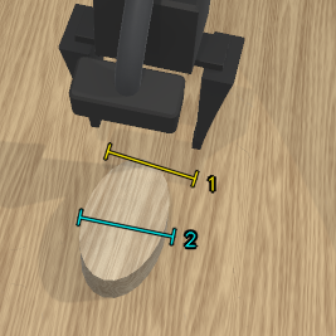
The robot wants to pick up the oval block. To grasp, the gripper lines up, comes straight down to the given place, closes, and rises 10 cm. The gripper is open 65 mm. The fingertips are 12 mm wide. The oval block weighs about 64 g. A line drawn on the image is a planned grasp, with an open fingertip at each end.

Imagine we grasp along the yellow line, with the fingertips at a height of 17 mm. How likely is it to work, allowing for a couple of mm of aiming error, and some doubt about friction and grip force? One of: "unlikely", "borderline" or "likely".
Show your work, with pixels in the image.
Open fingertips: (107, 151) and (194, 178)
Way in: clear.
The fingers overlap it by 9 mm from their tips.
They only catch its edge, so the first finger pushes it aside.
Answer: unlikely
